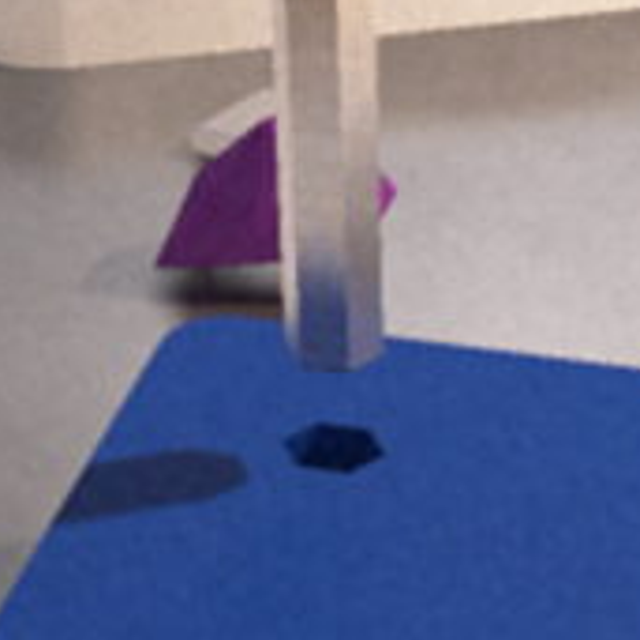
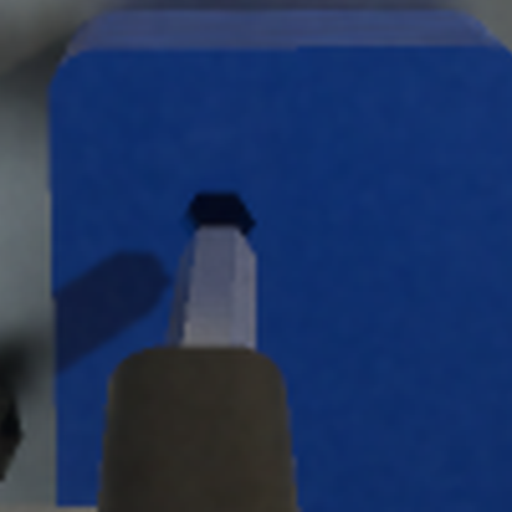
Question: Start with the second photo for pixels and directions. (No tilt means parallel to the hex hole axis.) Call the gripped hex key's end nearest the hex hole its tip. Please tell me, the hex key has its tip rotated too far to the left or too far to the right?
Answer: Too far to the right.
